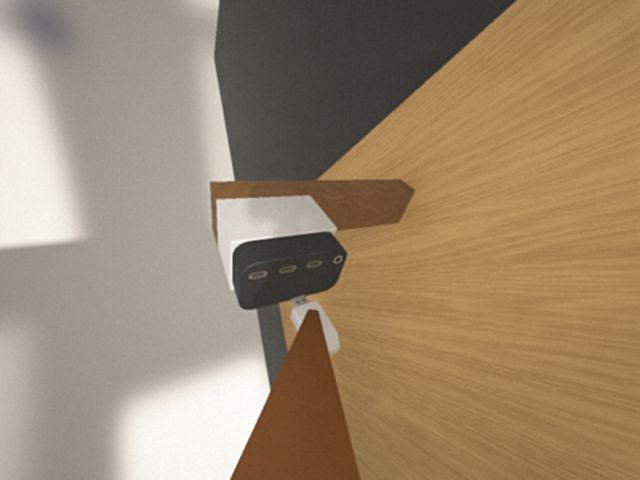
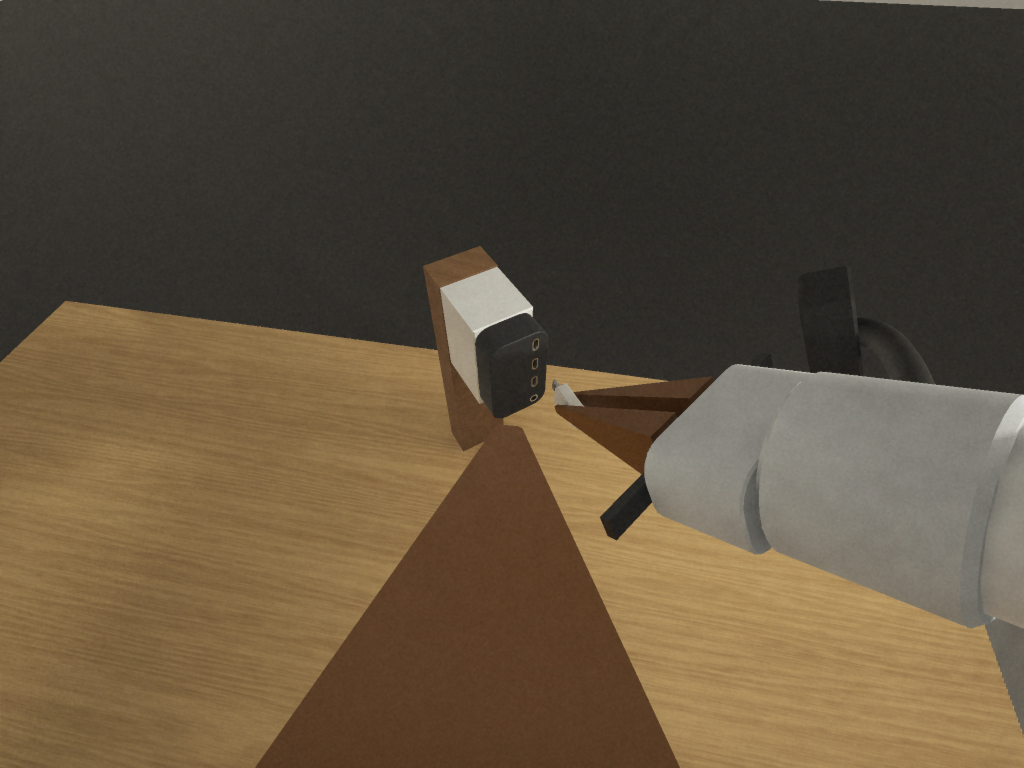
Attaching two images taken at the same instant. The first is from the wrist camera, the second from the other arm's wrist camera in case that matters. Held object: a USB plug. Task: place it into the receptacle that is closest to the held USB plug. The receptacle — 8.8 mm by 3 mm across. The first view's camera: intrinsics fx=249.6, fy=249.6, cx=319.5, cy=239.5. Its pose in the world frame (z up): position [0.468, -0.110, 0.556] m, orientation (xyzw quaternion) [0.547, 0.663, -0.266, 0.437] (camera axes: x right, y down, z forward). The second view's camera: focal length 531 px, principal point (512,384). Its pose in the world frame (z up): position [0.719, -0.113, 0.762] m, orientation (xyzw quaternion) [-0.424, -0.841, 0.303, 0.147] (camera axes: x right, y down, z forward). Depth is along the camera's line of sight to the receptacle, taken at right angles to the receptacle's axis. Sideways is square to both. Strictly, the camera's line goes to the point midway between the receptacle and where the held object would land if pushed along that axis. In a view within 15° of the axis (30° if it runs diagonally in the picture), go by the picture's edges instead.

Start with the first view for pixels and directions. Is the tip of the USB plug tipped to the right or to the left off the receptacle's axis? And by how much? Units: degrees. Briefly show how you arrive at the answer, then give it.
Tip at (297,297)
30 mm back along its center line: (326,347)
If it were straight, that would be at (322,347)
The difference has a component of 3.3 px to the right
At about 2.2 px/mm, that's 3.3 / 2.2 = 1.5 mm
Its rear end leans asin(1.5 / 30) = 3° that way, so its tip points to the left
=> 3° left
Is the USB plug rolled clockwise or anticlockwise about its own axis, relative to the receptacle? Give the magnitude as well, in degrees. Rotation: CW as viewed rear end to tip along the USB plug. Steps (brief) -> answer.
Across its tip, its midline runs from (291,300) to (304,295)
Matched to the receptacle, that would run from (291,300) to (304,295)
So it's rolled about 0°
=> 0°
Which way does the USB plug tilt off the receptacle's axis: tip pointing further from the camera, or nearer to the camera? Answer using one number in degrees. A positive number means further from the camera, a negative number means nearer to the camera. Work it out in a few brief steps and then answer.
Tip at (297,297)
30 mm back along its center line: (326,347)
If it were straight, that would be at (322,347)
The difference has a component of 1.2 px further from the camera
At about 0.79 px/mm, that's 1.2 / 0.79 = 1.5 mm
Its rear end leans asin(1.5 / 30) = 3° that way, so its tip points nearer to the camera
=> -3
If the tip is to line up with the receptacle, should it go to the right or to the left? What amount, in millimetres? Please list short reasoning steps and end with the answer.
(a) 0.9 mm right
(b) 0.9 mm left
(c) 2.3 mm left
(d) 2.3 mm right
Tip at (297,297), receptacle at (287,269)
Gap along the axis ≈ 21.6 mm
Pushed straight in, it lands at (283,269)
Its miss has a component of 3.9 px to the left
Scale that way ≈ 1.7 px/mm
Offset = 3.9 / 1.7 = 2.3 mm
=> d
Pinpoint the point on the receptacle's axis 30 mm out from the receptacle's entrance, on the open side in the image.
(308,309)
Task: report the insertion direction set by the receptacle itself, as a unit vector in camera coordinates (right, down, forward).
[-0.44, -0.62, 0.65]
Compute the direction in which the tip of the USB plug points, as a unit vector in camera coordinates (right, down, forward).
[-0.50, -0.63, 0.60]
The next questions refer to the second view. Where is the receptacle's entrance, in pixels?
(535,363)
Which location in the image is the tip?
(553,383)
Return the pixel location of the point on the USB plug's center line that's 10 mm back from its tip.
(562,395)
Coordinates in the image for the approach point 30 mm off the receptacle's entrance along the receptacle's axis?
(560,395)
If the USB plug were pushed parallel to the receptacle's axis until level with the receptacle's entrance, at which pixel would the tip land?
(535,361)
